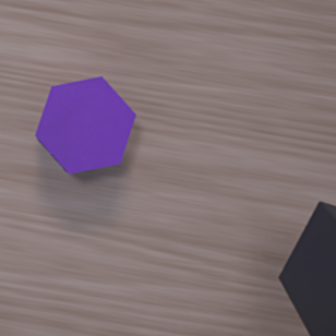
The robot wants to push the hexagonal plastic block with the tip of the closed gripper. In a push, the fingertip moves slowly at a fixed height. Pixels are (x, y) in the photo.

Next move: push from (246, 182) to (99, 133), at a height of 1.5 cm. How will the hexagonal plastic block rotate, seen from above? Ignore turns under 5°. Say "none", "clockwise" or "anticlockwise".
none

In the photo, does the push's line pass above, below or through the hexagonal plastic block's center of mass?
Through it

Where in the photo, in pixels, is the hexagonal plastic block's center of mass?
(82, 127)

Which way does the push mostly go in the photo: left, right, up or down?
left
